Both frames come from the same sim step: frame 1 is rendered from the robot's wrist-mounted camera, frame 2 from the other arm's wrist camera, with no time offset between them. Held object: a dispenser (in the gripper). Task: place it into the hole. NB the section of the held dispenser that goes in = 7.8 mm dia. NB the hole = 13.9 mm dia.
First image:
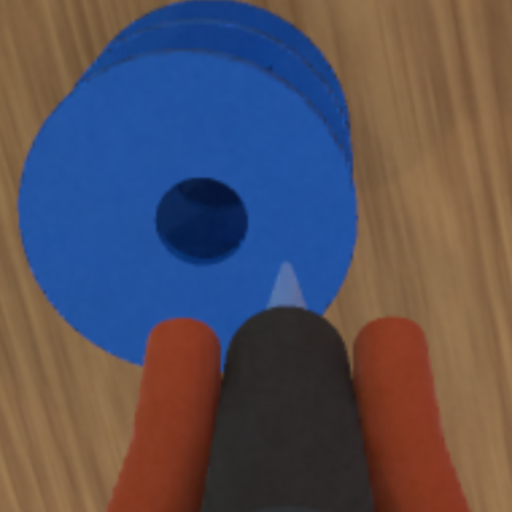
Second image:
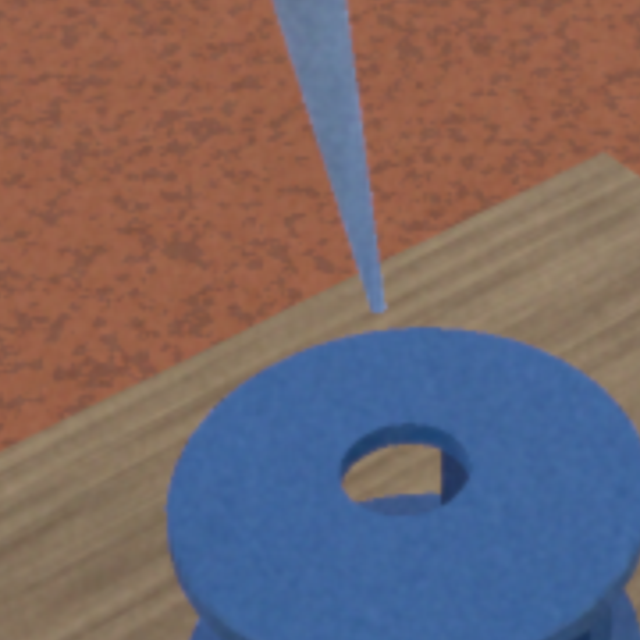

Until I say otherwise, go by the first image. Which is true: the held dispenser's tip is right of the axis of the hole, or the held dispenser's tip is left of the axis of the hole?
right
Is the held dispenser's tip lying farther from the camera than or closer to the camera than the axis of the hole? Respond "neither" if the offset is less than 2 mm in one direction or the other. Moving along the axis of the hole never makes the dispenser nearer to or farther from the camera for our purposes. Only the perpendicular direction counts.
neither
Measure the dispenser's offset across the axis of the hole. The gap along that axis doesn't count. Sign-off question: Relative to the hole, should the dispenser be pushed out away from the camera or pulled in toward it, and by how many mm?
In toward the camera, 0.7 mm
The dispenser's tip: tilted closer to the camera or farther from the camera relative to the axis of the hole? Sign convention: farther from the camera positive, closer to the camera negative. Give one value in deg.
8.4
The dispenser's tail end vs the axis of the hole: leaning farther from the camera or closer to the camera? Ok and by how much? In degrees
closer, 8.4 degrees
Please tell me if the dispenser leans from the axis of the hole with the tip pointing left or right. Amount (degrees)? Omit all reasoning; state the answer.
left, 0.1 degrees
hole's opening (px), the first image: (201, 221)
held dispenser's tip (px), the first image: (286, 267)
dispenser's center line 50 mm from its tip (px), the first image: (287, 374)
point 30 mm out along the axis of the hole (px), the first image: (180, 298)
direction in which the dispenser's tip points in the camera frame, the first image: [0.00, -0.17, 0.99]
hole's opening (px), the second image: (405, 468)
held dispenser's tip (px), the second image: (378, 308)
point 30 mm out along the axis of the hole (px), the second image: (399, 241)
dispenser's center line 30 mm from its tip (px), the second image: (329, 87)
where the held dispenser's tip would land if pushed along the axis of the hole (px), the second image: (380, 387)
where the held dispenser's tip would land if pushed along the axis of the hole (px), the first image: (288, 240)
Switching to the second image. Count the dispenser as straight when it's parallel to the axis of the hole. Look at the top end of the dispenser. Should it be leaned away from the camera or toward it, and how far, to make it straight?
Away from the camera, 1.9 degrees
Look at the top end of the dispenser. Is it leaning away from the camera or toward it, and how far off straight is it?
Toward the camera, 1.9 degrees
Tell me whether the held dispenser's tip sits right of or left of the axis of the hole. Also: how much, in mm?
left, 2.4 mm
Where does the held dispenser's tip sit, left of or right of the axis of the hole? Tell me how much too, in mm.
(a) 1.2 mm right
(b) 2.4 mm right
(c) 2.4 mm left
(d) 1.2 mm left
c
